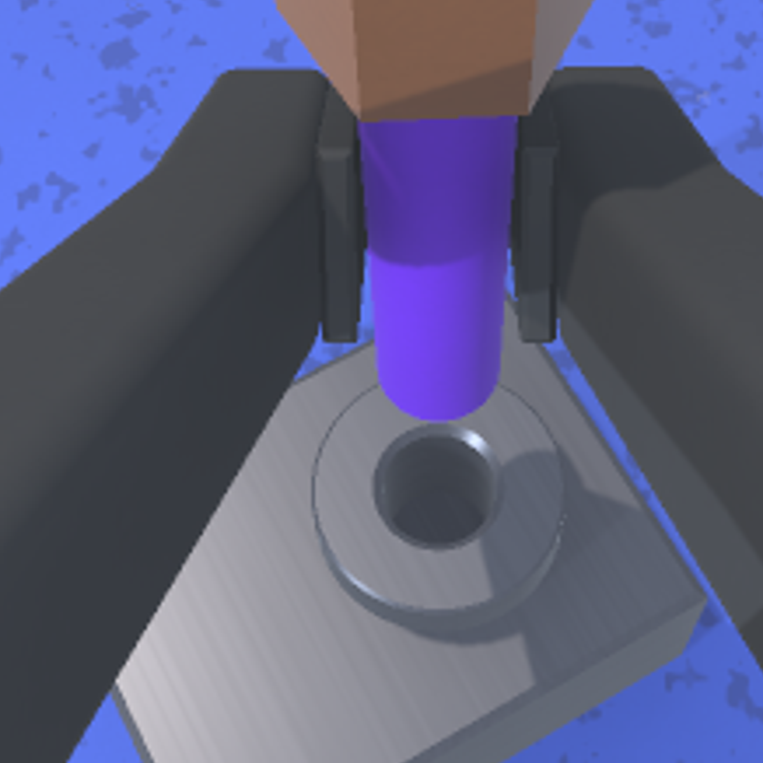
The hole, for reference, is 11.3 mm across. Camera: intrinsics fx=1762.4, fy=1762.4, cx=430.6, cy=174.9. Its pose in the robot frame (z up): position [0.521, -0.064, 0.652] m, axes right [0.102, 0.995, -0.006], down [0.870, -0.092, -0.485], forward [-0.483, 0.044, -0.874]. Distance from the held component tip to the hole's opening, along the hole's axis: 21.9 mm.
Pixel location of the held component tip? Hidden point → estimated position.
(438, 371)
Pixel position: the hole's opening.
(438, 486)
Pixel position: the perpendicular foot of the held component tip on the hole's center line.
(438, 403)
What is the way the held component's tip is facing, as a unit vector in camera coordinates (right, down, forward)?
[0.01, 0.51, 0.86]
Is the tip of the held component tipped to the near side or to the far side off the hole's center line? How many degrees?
1.7° to the near side
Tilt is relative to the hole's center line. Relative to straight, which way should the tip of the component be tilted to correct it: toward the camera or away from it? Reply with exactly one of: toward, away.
away
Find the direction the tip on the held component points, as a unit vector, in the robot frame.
[0.03, 0.00, -1.00]
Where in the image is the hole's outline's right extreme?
(495, 485)
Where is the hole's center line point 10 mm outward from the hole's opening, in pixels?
(438, 450)
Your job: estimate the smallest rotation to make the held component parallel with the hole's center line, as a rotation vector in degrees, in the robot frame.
[0, 2, 0]
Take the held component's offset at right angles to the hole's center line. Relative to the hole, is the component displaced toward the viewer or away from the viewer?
Away from the viewer
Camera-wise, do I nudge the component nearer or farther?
nearer
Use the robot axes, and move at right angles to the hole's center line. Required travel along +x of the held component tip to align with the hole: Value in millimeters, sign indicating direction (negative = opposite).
3
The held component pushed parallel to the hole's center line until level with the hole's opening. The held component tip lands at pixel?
(439, 457)
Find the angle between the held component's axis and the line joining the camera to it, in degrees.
24.3
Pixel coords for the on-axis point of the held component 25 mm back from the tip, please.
(438, 236)
